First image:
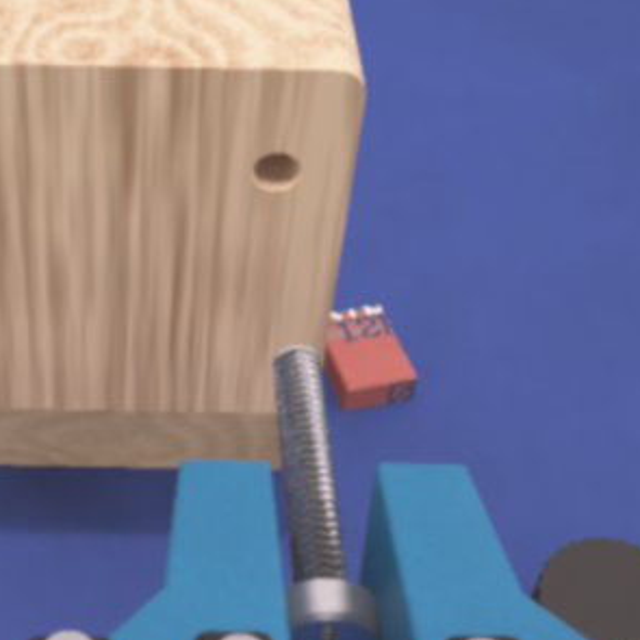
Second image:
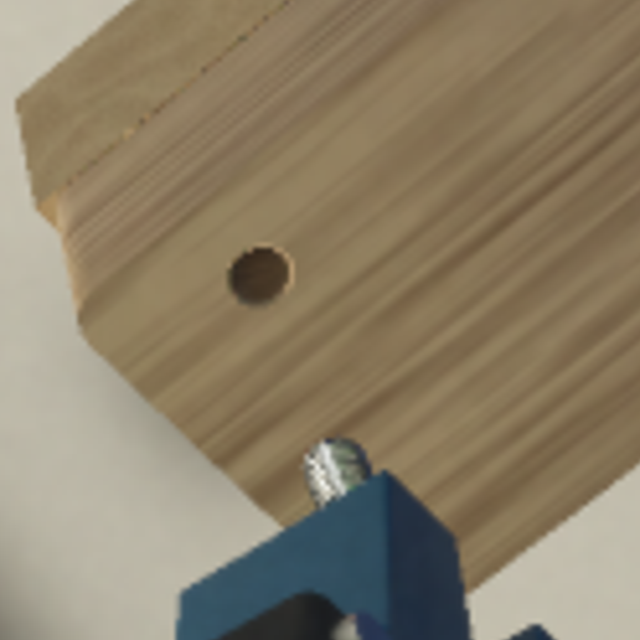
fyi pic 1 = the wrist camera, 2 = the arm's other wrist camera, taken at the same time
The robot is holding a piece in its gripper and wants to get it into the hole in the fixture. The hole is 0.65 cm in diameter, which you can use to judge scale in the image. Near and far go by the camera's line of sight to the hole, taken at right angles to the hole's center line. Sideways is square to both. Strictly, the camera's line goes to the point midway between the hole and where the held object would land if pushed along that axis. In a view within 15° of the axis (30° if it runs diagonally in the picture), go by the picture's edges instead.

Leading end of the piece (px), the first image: [296, 360]
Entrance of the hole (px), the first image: [276, 172]
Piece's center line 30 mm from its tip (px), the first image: [318, 570]
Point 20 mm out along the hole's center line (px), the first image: [287, 269]
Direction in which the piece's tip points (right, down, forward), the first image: [0.01, -0.65, 0.76]
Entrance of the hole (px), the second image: [260, 276]
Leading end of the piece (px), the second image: [334, 463]
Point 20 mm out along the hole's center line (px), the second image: [298, 372]
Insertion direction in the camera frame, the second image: [-0.13, -0.40, 0.91]
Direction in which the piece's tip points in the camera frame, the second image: [-0.13, -0.40, 0.91]
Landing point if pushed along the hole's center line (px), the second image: [260, 277]
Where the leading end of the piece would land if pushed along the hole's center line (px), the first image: [276, 172]

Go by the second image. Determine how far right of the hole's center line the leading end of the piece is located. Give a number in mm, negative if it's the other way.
0.0
